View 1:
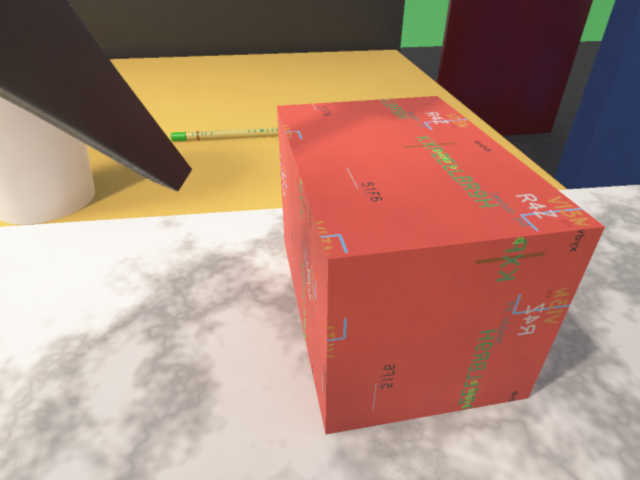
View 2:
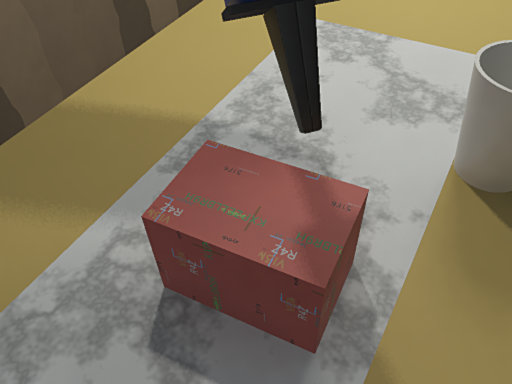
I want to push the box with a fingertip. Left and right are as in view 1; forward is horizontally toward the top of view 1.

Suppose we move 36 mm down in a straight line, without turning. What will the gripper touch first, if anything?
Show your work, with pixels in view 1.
Path of the gripper's tip: (173, 176) to (191, 259)
Height above the table: 72 mm to 36 mm
Nothing is in the way.
Answer: Nothing
